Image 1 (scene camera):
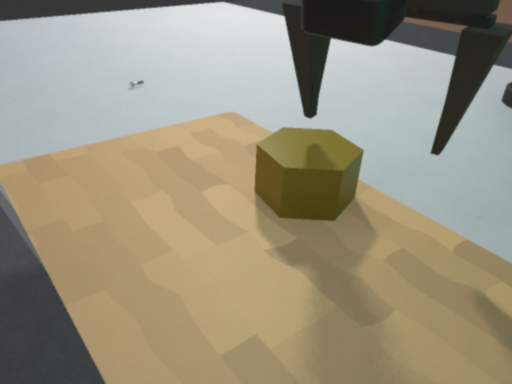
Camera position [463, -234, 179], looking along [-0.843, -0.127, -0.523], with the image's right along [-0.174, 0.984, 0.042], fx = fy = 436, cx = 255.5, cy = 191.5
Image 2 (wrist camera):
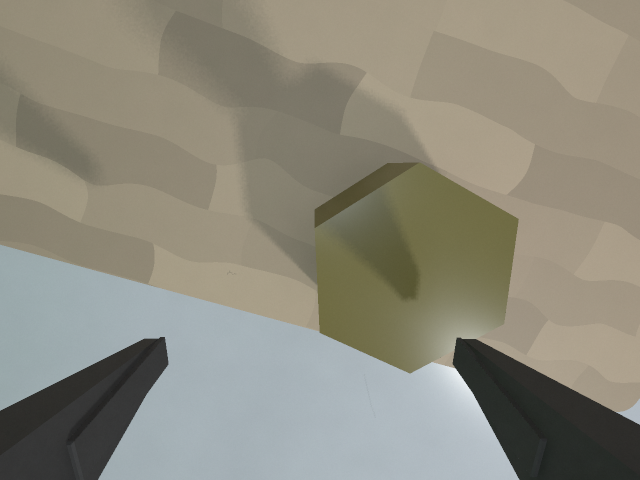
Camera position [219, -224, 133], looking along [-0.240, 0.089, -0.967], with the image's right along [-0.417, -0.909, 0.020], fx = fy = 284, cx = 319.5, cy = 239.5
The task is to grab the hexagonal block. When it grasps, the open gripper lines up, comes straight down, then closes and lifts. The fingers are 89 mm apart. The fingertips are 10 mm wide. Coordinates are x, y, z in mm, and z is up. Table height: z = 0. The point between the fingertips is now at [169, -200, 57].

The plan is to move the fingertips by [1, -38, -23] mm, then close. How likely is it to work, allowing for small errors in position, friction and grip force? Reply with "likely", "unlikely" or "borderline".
likely

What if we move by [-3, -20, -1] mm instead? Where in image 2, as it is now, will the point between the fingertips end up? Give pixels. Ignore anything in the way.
[374, 329]
